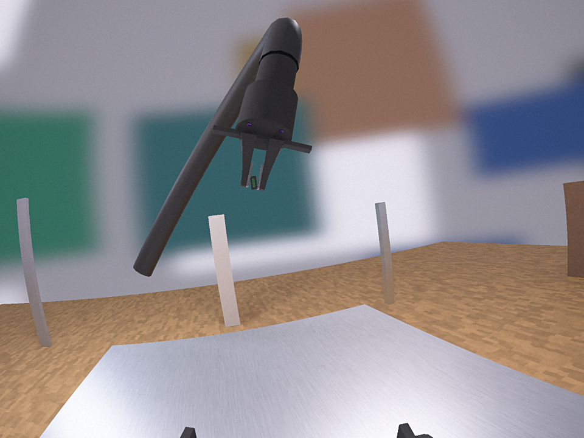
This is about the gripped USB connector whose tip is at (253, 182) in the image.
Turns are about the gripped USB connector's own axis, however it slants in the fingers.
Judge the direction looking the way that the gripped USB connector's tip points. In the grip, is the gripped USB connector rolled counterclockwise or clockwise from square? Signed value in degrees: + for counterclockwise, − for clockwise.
-18.2
